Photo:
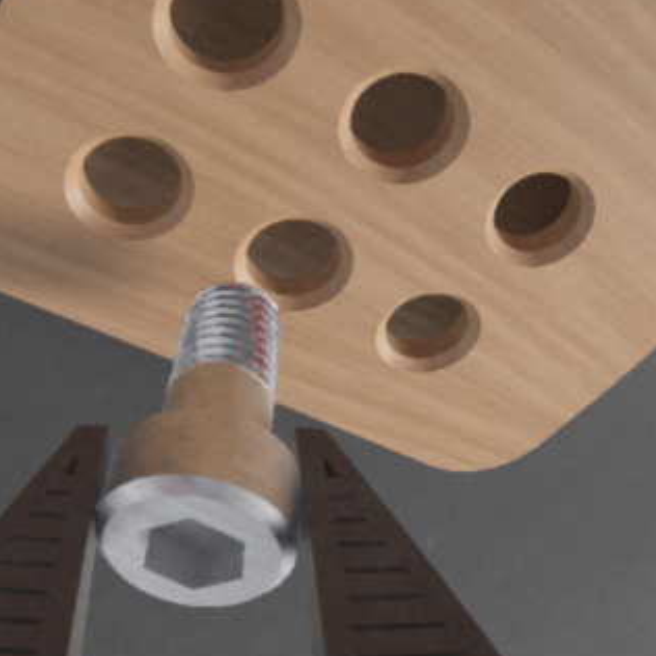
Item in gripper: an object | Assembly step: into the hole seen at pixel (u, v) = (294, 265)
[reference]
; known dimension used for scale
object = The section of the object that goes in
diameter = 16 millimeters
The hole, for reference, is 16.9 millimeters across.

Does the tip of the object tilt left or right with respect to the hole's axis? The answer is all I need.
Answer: Right

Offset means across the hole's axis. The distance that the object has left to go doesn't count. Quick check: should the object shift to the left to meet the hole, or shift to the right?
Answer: It should shift to the right.

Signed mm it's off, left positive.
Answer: 11 mm

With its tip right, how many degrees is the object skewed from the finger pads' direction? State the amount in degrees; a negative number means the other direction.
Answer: 7

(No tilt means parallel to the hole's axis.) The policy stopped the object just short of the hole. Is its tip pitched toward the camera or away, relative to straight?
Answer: Its tip is pitched away from the camera.

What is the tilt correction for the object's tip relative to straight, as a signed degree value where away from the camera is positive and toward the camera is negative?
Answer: -7°

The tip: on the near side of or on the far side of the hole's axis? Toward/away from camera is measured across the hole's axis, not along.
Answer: Far side

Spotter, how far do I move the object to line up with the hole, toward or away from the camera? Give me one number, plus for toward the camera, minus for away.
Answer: +3 mm
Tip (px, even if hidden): (234, 319)
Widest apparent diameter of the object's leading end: 87 px
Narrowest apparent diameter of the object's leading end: 71 px
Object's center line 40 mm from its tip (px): (202, 499)
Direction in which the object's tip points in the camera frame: [0.17, -0.64, 0.75]
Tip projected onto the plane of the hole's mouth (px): (233, 285)
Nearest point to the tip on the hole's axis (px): (298, 298)
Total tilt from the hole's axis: 10°
